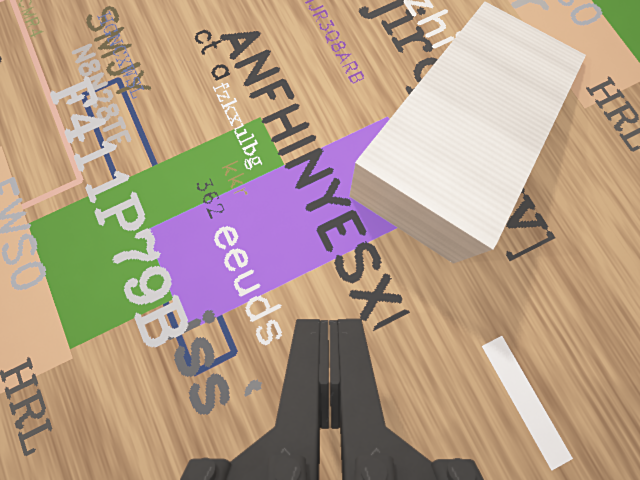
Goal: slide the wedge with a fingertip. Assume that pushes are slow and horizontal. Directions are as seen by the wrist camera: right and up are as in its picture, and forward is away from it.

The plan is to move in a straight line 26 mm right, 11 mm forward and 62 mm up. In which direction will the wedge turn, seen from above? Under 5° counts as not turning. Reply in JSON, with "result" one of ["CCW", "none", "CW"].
{"result": "CW"}

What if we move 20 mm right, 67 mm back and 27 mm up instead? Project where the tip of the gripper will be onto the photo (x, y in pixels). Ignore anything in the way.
[527, 268]

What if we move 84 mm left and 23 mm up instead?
[48, 265]

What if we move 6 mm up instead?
[329, 322]
